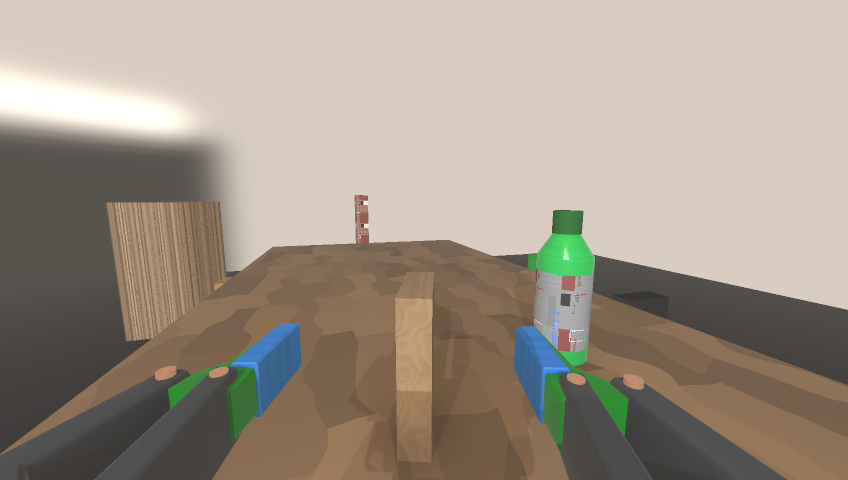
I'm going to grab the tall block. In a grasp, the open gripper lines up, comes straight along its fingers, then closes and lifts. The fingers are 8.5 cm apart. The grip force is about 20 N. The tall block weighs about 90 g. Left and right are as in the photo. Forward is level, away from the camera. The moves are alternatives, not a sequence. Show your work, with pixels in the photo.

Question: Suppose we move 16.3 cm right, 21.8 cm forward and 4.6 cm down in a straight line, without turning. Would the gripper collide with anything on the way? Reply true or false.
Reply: Path of the gripper's tip: [406, 346] to [560, 290]
Height above the table: 10.7 cm to 6.1 cm
After 7.0 cm, a finger hits the tall block at [409, 305].
Answer: true

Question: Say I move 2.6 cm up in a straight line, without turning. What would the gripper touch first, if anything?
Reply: Path of the gripper's tip: [406, 346] to [406, 282]
Height above the table: 10.7 cm to 13.3 cm
Nothing is in the way.
Answer: Nothing

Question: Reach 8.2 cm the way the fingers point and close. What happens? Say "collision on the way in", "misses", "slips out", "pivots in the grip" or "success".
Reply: Open fingertips: [354, 285] and [480, 286]
Their height above the table: 10.7 cm
Way in: clear.
The fingers overlap it by 2.6 cm from their tips.
Width at the pads: 2.1 cm
Once gripped, the pads press on it head-on.
Weight: about 90 g
Center of mass: [417, 356]
The pads can hold that.
Answer: success
